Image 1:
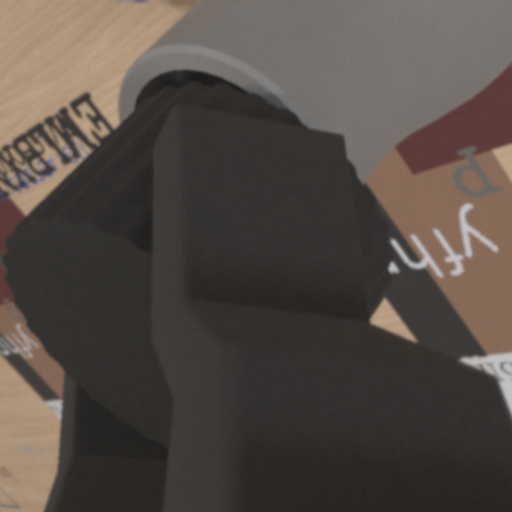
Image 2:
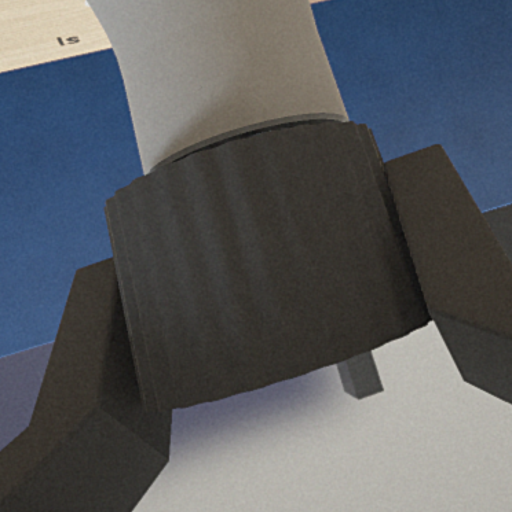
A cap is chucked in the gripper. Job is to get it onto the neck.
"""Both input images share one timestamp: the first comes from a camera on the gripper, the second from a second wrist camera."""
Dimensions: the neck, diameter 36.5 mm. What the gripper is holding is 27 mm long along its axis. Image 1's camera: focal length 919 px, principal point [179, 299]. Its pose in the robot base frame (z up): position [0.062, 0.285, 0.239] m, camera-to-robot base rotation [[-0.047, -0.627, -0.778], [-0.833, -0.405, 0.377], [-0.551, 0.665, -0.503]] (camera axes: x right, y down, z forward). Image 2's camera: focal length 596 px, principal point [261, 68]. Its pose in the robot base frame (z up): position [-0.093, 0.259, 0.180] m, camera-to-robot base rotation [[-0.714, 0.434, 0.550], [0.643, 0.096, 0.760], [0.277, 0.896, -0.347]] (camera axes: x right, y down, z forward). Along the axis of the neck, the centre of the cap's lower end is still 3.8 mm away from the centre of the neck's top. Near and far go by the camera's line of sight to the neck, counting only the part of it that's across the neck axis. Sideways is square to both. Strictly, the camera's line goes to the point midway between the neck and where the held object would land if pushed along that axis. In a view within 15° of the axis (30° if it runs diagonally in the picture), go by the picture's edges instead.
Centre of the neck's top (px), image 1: [219, 161]
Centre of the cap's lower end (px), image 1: [250, 215]
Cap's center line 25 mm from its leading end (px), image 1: [148, 338]
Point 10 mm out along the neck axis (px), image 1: [180, 205]
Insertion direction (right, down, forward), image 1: [0.55, -0.67, 0.50]
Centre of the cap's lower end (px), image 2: [241, 173]
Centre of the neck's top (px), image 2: [250, 157]
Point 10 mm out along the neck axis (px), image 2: [266, 214]
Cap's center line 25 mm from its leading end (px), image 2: [288, 339]
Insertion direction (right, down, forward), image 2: [-0.28, -0.90, 0.35]
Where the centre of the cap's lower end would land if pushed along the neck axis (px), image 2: [235, 151]
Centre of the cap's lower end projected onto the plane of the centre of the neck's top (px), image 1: [264, 198]
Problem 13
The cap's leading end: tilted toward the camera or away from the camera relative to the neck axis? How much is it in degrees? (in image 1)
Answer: 0 degrees
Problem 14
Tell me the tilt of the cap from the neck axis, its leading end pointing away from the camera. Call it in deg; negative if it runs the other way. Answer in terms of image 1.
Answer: 0
